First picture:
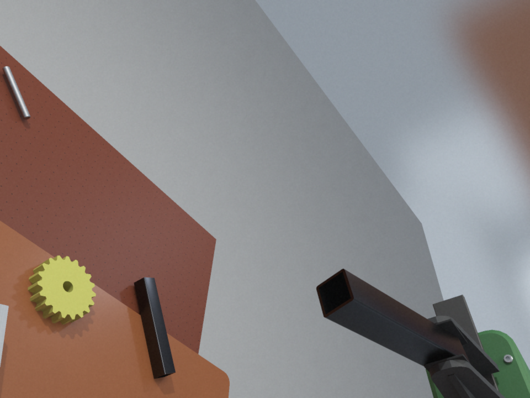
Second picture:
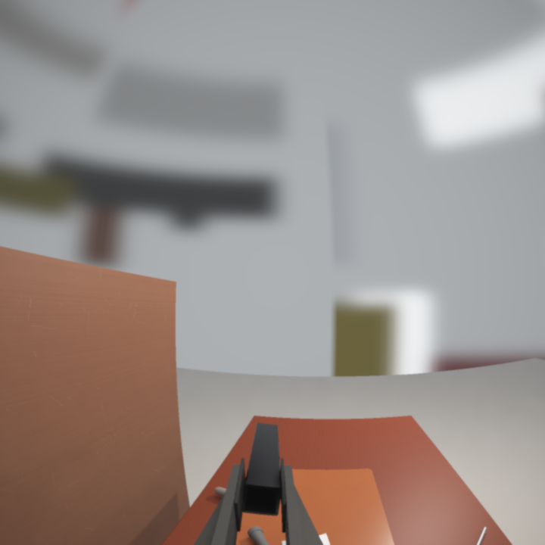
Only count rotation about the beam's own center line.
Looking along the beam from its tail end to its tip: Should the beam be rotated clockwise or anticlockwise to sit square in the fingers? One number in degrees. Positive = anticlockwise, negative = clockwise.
7

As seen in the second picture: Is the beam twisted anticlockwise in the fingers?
No

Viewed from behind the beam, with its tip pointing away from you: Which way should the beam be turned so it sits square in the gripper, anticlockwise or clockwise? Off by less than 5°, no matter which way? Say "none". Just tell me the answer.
Anticlockwise
